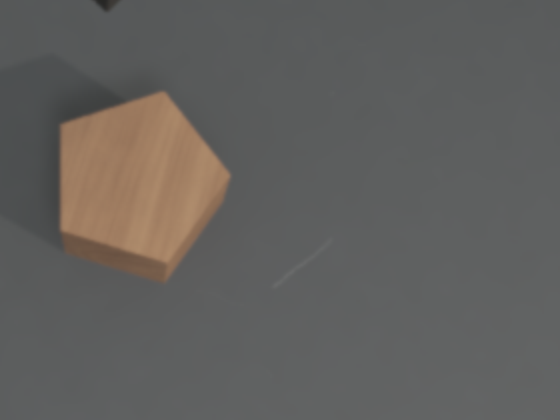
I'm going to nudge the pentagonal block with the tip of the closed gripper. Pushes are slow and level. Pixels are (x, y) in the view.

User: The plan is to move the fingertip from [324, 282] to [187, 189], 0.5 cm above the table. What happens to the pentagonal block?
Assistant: It slides, and turns counterclockwise by about 15° (seen from above).
